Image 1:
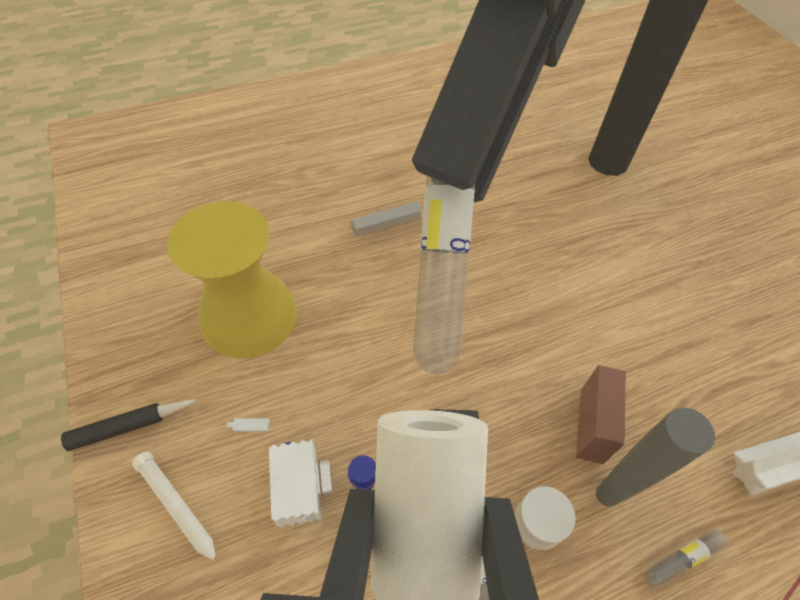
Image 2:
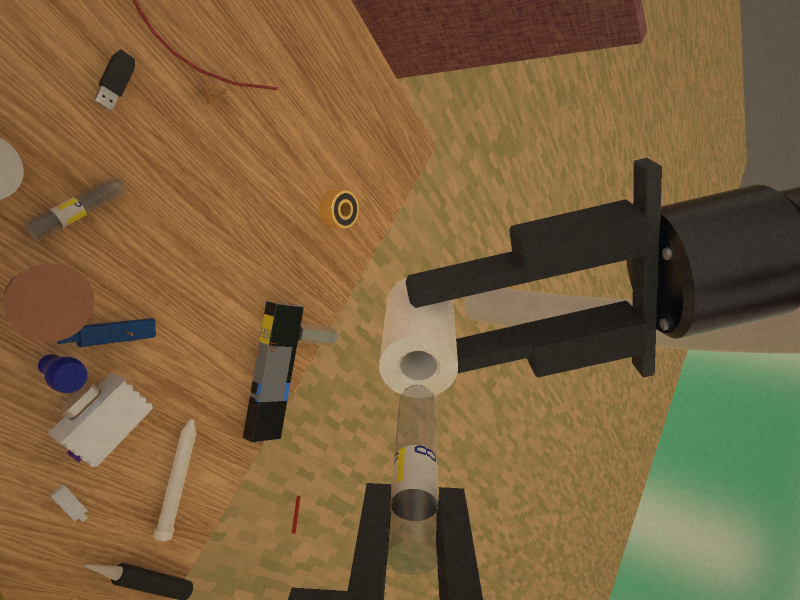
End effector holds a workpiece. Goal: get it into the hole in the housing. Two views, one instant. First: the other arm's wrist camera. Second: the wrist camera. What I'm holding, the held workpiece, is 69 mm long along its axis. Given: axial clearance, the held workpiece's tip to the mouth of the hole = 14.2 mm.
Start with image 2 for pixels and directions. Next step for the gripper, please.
It's lined up and straight, so guide it straight in.
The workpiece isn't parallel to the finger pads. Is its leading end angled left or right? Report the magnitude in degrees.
0.3 degrees right
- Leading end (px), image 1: (435, 373)
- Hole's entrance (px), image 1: (432, 422)
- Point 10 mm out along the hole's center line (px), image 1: (434, 387)
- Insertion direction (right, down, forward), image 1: [-0.04, 1.00, 0.03]
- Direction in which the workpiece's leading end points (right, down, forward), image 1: [-0.08, 1.00, 0.04]
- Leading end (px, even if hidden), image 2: (417, 391)
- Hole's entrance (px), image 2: (418, 368)
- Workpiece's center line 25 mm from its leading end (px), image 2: (416, 439)
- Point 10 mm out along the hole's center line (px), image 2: (418, 384)
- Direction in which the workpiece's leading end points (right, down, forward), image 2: [0.05, -0.50, 0.87]
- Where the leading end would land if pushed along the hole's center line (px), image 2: (418, 367)
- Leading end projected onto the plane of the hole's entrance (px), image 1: (432, 422)
